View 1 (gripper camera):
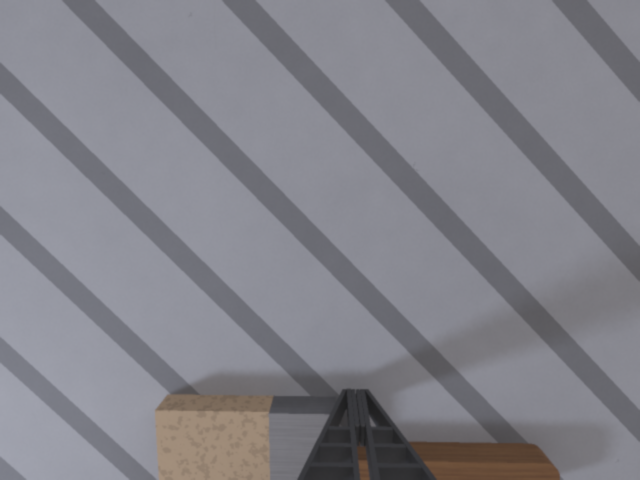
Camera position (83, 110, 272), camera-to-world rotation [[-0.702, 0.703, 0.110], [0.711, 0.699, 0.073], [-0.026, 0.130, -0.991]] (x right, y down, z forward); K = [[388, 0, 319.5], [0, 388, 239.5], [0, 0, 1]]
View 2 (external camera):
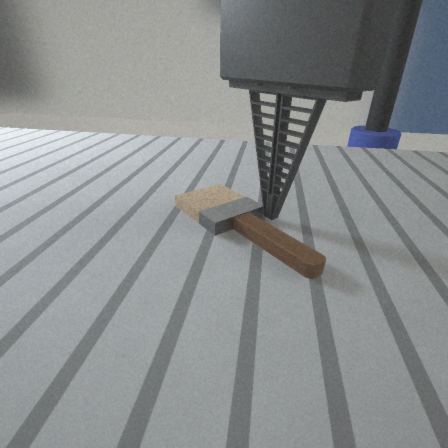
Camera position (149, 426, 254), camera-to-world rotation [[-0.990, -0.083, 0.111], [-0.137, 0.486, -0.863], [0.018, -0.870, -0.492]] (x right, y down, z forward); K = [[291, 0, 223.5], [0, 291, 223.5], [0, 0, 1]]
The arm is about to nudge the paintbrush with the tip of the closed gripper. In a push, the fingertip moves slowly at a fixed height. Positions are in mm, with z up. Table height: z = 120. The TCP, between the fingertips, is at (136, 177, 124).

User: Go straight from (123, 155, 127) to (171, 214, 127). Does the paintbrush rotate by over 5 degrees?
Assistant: Yes.
